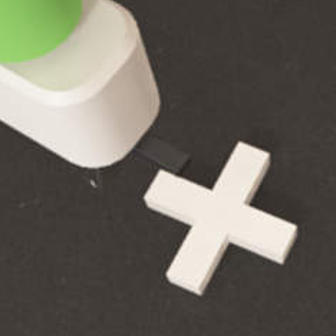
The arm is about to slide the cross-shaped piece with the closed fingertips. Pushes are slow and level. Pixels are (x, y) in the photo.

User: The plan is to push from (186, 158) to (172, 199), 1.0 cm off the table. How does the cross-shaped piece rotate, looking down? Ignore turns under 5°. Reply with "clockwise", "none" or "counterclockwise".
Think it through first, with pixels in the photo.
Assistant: In the photo, it goes mostly down.
The center of mass is at (220, 216).
The push's line passes left of the center of mass.
Pushing down, left of the center of mass, turns it counterclockwise.
Answer: counterclockwise
